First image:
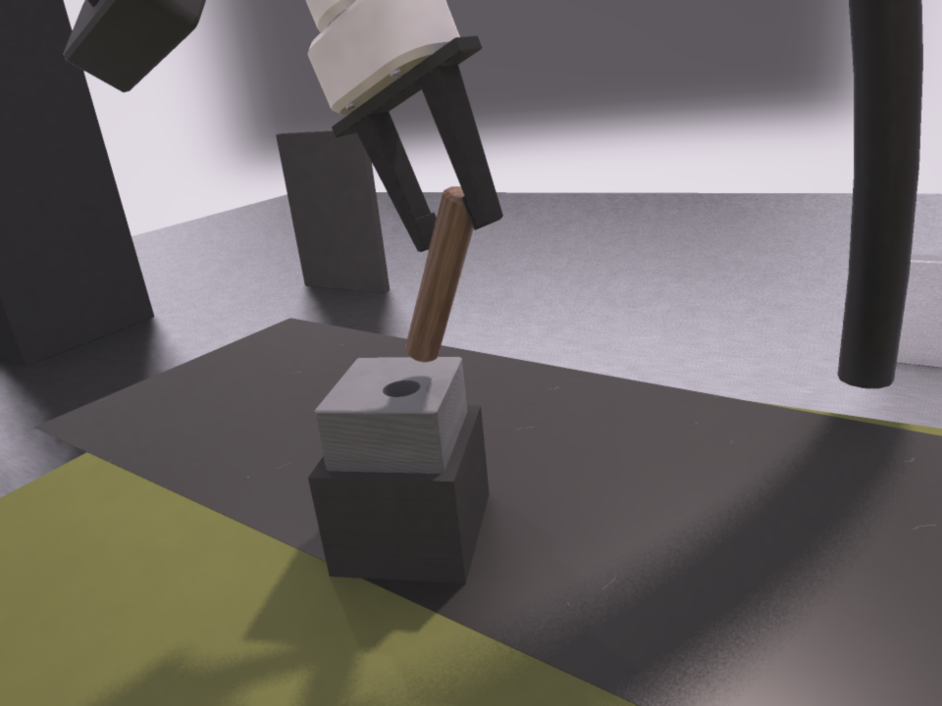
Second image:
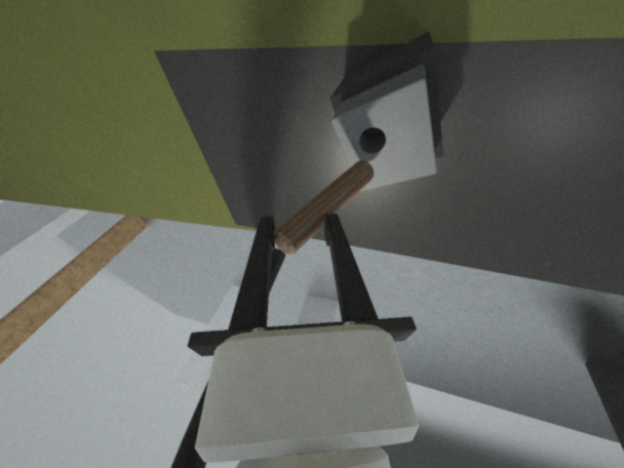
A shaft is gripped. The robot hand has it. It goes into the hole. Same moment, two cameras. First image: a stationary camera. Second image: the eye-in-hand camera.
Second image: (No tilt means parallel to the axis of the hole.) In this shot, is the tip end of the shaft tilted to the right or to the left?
It's tilted to the right.

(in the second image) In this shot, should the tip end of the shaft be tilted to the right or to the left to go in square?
It should be tilted to the left.

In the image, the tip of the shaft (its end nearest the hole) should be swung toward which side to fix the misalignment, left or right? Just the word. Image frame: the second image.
left

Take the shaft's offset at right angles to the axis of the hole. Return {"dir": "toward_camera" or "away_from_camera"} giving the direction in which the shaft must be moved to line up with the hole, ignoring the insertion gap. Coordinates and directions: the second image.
{"dir": "toward_camera"}

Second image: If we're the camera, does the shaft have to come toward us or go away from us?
toward us

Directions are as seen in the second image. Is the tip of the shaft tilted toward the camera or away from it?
toward

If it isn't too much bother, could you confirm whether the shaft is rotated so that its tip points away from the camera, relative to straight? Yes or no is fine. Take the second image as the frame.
No
